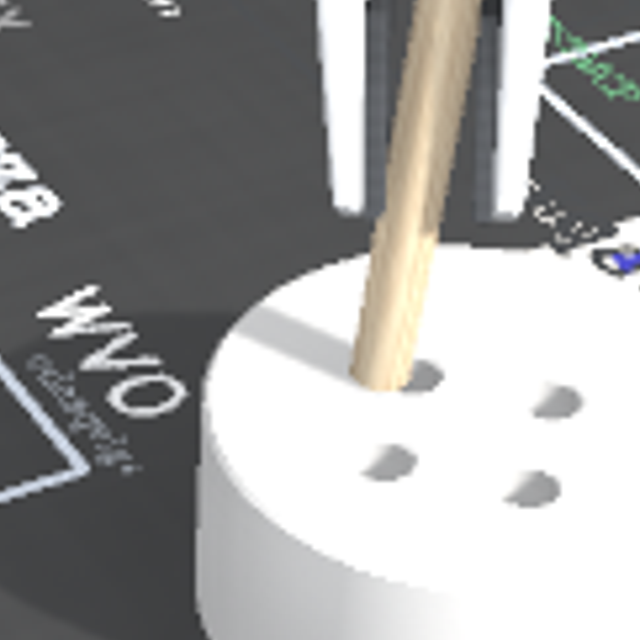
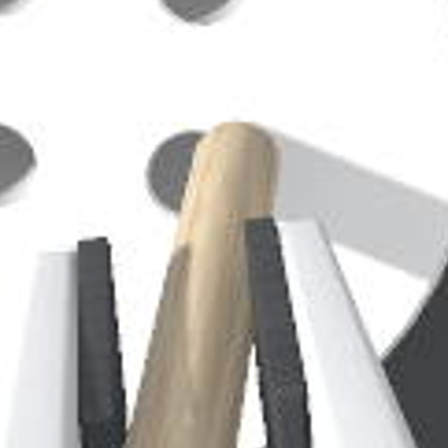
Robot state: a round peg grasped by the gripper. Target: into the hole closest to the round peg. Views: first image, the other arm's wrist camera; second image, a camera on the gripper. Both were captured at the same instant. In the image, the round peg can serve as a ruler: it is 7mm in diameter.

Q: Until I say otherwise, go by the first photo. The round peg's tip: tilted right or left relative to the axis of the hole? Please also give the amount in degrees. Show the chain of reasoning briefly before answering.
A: Tip at (379, 373)
30 mm back along its center line: (421, 154)
If it were straight, that would be at (400, 150)
The difference has a component of 20.8 px right
At about 9.15 px/mm, that's 20.8 / 9.15 = 2.3 mm
Its tail end leans asin(2.3 / 30) = 4° that way, so its tip points left
Answer: Left, 4°
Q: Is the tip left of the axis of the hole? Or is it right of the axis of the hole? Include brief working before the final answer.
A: Tip at (379, 373), hole at (409, 373)
Gap along the axis ≈ 0.4 mm
Pushed straight in, it lands at (378, 376)
Its miss has a component of 30.2 px left
Scale that way ≈ 8.54 px/mm
Offset = 30.2 / 8.54 = 3.5 mm
Answer: Left
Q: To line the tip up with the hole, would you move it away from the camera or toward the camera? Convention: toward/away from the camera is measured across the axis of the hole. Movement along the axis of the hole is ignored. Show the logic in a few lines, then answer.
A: The first photo: tip at (379, 373), hole at (409, 373)
The second photo: tip at (236, 161), hole at (195, 176)
Let g be the gap along the axis, d the offset away from the first photo's camera, and s the offset to the right in the first photo
s ≈ -3.5 mm
In the first photo it looks -0.4 mm out along the axis: 0.81 g + 0.59 d = -0.4
In the second photo it looks -1.3 mm out along the axis: 0.41 g + 0.91 d + 0.12 s = -1.3
Solving: g = 0.3 mm, d = -1.1 mm
Answer: Away
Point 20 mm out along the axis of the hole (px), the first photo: (424, 228)
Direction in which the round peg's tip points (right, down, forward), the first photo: [-0.12, 0.67, 0.73]
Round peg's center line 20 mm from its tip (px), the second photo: (215, 271)
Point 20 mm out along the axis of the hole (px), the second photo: (189, 289)
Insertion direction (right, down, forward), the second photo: [-0.04, -0.19, 0.98]
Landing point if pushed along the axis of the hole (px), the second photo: (236, 159)
